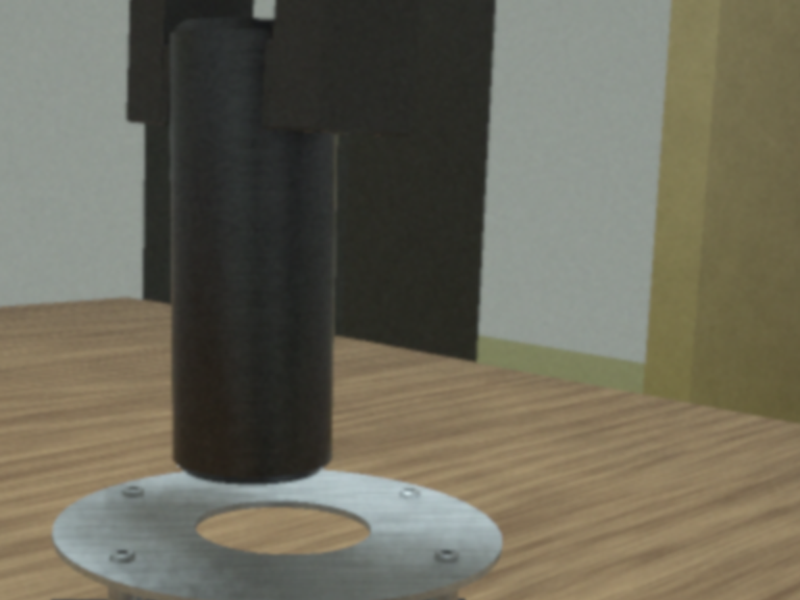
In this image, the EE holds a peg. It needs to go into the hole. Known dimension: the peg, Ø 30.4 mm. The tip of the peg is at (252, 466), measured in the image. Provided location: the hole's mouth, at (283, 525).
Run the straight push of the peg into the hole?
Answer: Not yet. Shift the peg 6.3 mm right and 4.5 mm farther from the camera. Then slide it straight in.
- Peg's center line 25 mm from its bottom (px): (253, 336)
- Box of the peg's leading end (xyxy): [183, 450, 321, 485]
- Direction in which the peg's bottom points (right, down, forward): [-0.01, 0.99, 0.15]
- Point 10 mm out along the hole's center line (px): (284, 475)
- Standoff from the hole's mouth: 12.9 mm
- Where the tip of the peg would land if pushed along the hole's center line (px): (250, 532)
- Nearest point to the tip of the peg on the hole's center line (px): (285, 461)
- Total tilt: 1°
